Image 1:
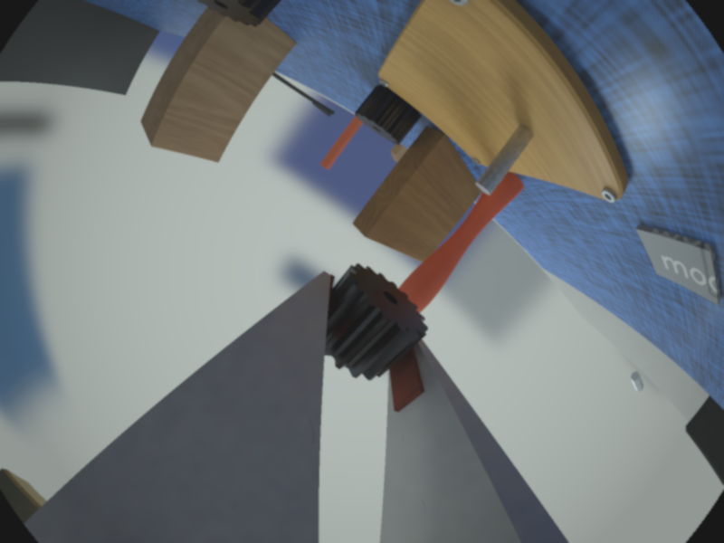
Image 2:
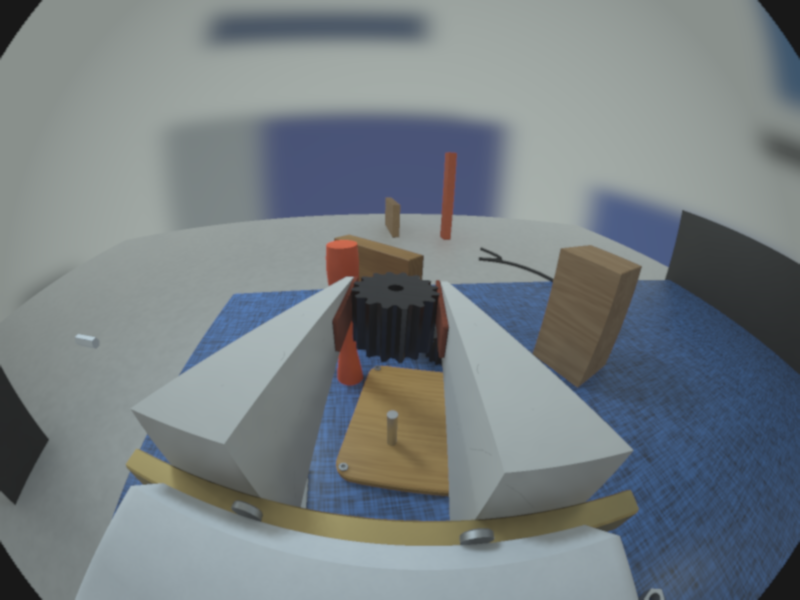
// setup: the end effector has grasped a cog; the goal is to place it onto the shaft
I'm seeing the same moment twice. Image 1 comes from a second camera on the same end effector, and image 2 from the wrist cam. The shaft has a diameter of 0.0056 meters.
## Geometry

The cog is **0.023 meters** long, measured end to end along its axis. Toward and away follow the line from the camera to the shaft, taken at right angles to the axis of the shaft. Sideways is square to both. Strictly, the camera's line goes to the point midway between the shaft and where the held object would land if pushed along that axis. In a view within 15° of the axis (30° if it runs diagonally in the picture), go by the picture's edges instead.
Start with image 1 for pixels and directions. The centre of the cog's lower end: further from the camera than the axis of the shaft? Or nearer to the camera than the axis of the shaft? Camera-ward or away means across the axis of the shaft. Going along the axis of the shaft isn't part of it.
Further
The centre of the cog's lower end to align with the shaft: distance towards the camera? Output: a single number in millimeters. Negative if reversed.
3.4
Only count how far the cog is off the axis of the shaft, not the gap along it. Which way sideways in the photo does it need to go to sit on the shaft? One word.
right
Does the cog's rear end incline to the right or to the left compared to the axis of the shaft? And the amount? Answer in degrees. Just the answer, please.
Left, 1 deg
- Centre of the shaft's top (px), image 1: [482, 189]
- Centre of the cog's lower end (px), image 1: [390, 297]
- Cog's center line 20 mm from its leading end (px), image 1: [354, 336]
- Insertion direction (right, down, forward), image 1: [0.58, -0.75, -0.32]
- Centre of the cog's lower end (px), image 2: [393, 337]
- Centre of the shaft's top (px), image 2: [392, 414]
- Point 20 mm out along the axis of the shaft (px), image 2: [393, 386]
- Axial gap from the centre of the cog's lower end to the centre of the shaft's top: 45.3 mm
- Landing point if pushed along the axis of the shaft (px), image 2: [391, 409]
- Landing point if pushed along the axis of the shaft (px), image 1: [479, 189]
